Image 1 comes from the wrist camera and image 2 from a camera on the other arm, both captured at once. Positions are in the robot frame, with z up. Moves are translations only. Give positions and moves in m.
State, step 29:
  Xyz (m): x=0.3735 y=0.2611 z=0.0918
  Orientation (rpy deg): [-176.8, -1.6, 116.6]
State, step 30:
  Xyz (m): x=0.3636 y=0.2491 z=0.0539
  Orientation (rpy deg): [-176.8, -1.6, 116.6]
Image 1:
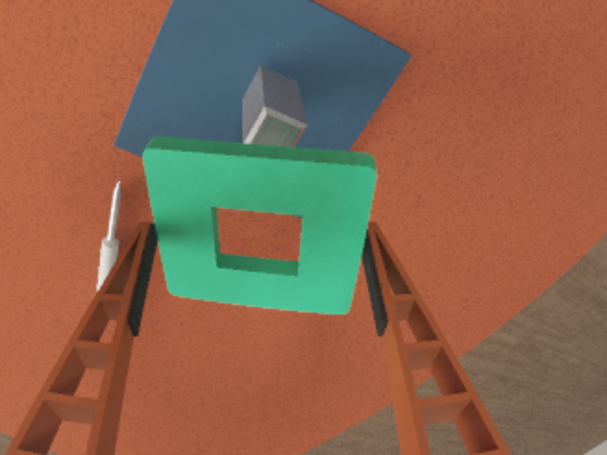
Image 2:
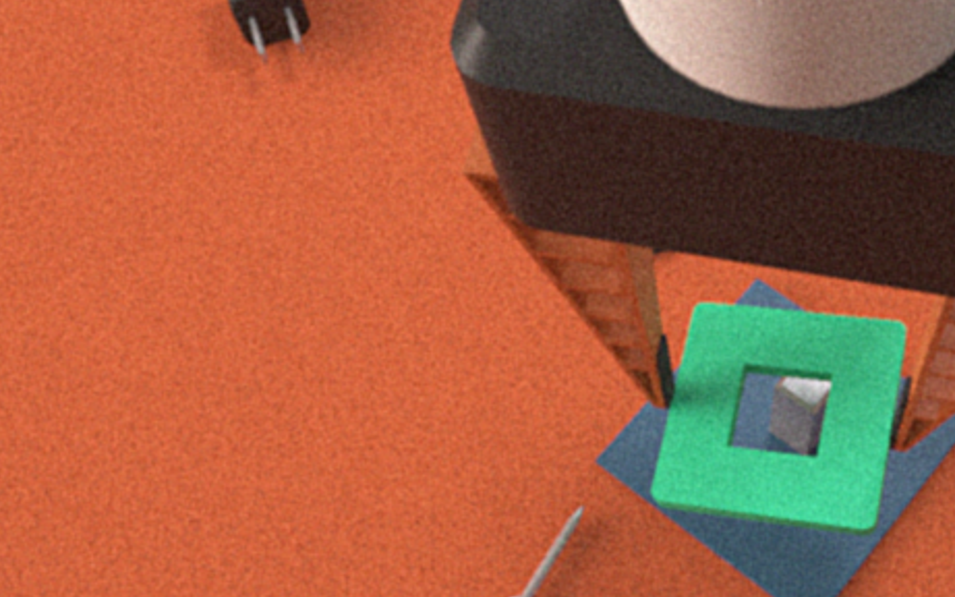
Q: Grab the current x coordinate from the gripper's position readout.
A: 0.3636

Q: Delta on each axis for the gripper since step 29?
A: x=-0.0099 y=-0.0120 z=-0.0379
